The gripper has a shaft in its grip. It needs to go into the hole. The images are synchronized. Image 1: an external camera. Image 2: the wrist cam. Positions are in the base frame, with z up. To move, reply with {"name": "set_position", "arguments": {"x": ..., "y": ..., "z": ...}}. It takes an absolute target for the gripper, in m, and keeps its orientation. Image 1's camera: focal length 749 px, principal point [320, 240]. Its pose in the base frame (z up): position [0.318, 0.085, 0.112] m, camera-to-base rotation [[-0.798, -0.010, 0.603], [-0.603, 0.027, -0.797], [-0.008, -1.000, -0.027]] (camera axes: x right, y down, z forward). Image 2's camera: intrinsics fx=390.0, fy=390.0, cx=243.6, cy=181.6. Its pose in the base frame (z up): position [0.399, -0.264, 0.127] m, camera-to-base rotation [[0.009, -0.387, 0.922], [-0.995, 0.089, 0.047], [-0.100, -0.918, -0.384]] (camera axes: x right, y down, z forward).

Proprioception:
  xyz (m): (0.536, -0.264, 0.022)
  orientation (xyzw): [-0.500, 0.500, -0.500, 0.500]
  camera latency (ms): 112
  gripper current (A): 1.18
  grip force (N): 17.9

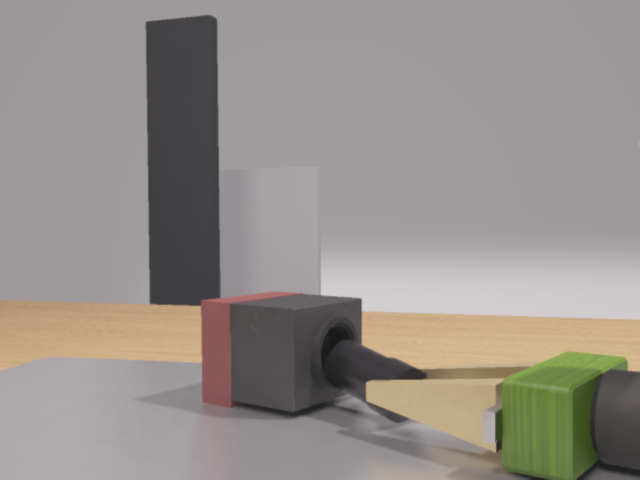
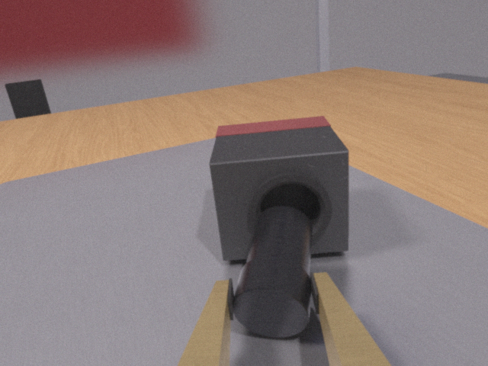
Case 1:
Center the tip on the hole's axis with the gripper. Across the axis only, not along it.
{"name": "set_position", "arguments": {"x": 0.536, "y": -0.268, "z": 0.027}}
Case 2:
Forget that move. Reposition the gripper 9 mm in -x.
{"name": "set_position", "arguments": {"x": 0.527, "y": -0.264, "z": 0.022}}
